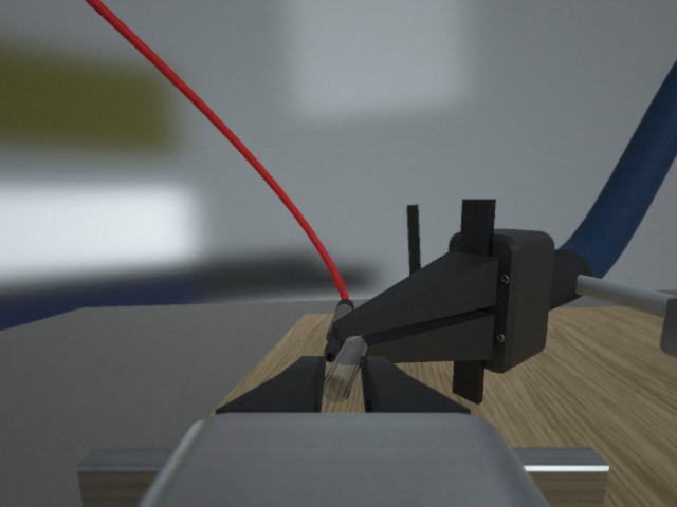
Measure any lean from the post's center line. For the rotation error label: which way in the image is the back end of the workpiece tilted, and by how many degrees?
Left, 6.6°

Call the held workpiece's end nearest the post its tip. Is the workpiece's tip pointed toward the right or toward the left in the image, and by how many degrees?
Toward the right, 6.6°

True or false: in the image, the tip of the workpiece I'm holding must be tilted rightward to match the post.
False

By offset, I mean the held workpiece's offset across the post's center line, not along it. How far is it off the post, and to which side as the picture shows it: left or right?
8.6 mm to the right

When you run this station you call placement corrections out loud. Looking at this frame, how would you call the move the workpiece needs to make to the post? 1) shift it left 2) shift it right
1

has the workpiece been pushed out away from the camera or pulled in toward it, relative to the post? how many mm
pulled in toward the camera, 8.4 mm
